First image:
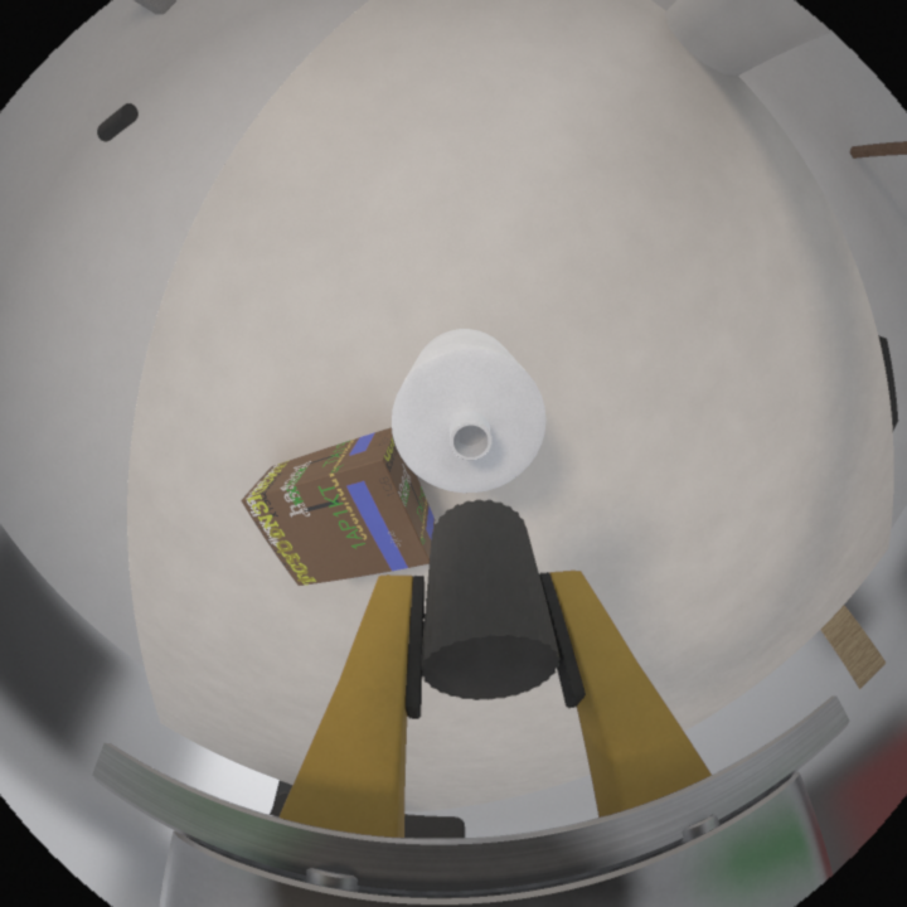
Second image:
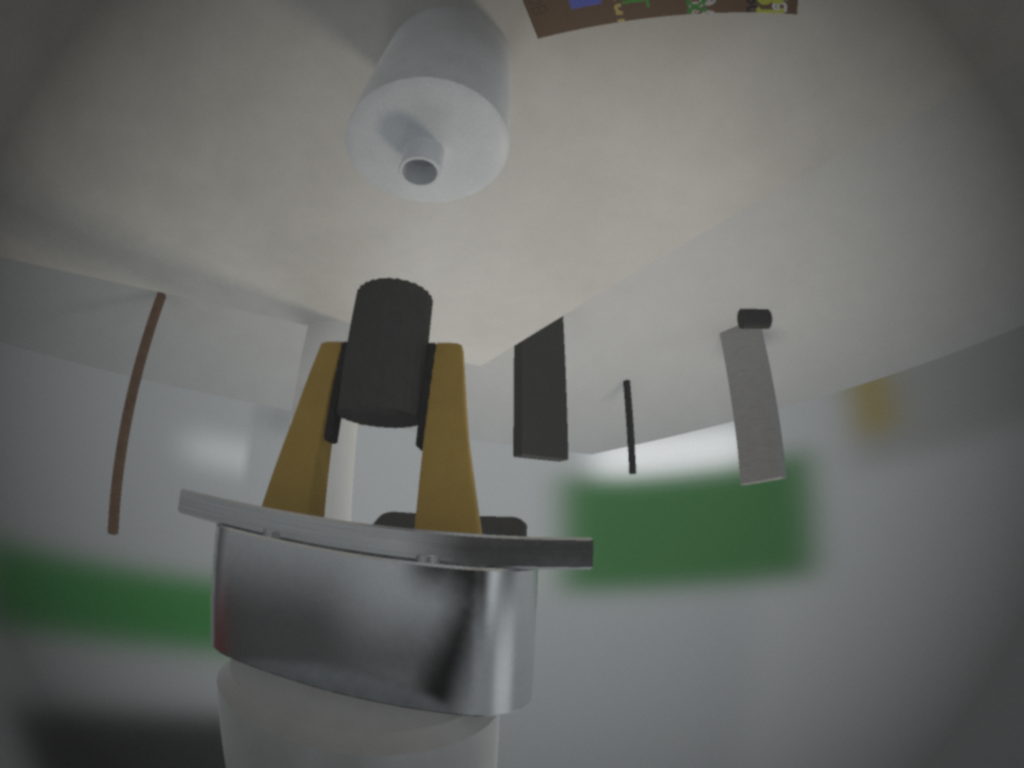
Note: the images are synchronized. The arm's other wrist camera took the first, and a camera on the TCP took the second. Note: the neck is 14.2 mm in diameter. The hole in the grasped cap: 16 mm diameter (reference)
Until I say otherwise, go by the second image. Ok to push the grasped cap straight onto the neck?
Yes. It's lined up and straight, so push it straight on.
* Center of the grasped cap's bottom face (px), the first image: (479, 539)
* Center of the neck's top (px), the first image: (470, 441)
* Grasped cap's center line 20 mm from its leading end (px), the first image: (486, 614)
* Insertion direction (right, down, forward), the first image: [0.00, -0.43, 0.90]
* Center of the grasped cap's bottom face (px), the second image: (394, 299)
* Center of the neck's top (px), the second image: (419, 172)
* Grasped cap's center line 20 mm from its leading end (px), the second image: (384, 371)
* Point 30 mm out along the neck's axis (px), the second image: (405, 242)
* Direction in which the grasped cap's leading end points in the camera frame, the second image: [0.01, -0.94, 0.33]
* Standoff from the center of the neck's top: 0.0492 m
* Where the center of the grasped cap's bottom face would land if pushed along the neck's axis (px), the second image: (419, 171)
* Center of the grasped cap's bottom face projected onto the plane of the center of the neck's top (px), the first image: (470, 443)
